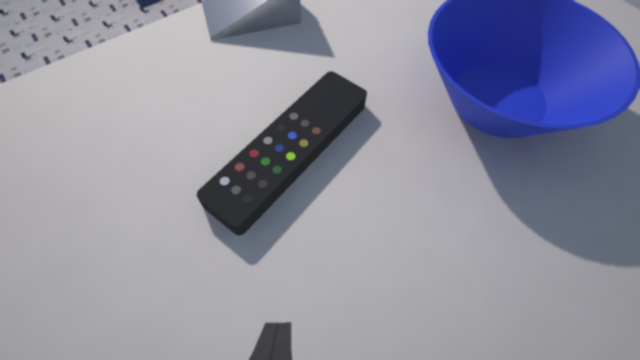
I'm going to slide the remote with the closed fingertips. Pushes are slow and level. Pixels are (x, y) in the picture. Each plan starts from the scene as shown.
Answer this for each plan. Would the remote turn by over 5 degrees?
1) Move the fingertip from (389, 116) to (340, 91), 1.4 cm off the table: Yes
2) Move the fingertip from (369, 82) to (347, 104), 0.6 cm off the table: No
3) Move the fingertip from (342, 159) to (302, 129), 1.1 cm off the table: Yes
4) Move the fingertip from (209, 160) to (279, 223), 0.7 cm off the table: Yes
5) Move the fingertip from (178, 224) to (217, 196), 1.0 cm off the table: No
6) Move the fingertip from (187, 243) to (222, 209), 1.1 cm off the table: No
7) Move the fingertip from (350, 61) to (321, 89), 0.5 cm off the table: No
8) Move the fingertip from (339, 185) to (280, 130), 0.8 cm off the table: Yes
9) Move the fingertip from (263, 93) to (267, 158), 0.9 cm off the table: Yes
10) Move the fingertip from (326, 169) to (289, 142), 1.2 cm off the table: No
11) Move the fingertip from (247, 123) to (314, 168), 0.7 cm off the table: Yes
